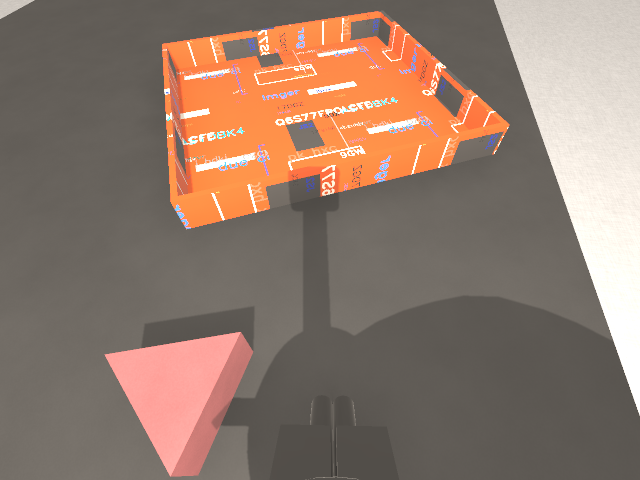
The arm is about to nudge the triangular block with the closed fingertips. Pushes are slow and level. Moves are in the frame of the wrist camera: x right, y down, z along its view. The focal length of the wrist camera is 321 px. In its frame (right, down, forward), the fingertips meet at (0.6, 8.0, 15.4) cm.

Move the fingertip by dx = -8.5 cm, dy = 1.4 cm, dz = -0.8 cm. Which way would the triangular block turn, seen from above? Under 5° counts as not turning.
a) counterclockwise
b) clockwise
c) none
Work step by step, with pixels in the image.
The push goes from (332, 405) to (146, 445).
In the image, it goes mostly left.
The center of mass is at (185, 388). Projected to the push's height, it's at (189, 391).
The push's line passes below the center of mass.
Pushing left, below the center of mass, turns it clockwise.
Answer: b
